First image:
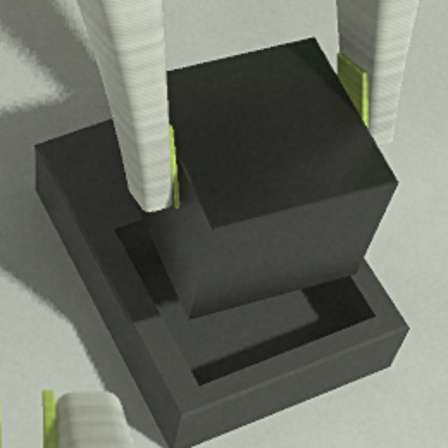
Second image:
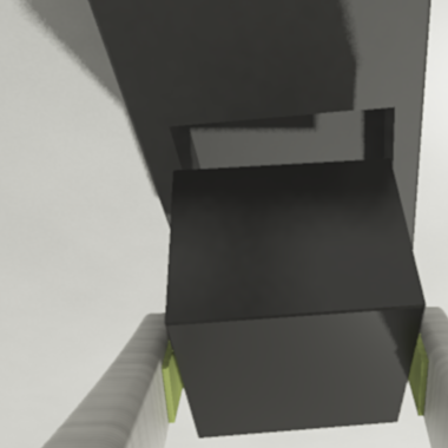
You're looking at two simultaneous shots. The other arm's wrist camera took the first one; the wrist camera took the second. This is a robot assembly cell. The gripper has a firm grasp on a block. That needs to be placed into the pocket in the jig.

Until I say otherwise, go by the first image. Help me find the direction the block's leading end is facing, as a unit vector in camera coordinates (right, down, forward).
[-0.05, 0.50, 0.86]

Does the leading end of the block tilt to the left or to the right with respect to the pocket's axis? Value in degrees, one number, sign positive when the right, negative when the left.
-2

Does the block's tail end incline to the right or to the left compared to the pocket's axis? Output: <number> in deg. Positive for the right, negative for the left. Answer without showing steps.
2

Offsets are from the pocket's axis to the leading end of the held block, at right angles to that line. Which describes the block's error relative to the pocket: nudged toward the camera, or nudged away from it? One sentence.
It's nudged away from the camera.

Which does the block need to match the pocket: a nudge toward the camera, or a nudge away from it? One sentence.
It needs a nudge toward the camera.

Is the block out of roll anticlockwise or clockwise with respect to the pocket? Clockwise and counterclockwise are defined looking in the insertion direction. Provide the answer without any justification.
Clockwise

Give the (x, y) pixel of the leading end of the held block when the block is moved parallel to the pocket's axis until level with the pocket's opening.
(229, 260)

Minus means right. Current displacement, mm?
3.7 mm

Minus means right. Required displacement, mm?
-3.7 mm

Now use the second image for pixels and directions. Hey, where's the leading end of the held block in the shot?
(285, 235)

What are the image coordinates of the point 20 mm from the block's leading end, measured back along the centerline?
(292, 314)

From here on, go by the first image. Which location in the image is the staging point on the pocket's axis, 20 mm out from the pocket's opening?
(255, 224)

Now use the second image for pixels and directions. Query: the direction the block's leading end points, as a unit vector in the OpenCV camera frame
[-0.09, -0.78, 0.62]

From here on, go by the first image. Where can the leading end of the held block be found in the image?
(237, 225)

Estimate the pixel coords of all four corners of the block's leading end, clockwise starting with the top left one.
(123, 177), (282, 137), (355, 274), (188, 321)

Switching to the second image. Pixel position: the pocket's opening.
(292, 197)

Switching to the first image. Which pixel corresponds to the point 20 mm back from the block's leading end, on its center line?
(253, 170)

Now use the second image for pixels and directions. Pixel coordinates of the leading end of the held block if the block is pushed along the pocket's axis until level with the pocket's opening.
(284, 184)

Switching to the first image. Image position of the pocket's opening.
(242, 272)

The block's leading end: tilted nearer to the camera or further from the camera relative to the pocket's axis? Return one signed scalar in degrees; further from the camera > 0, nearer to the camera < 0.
-2

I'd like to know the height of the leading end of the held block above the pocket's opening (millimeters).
15.0 mm

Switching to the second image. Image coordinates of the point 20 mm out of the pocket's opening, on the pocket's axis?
(294, 266)
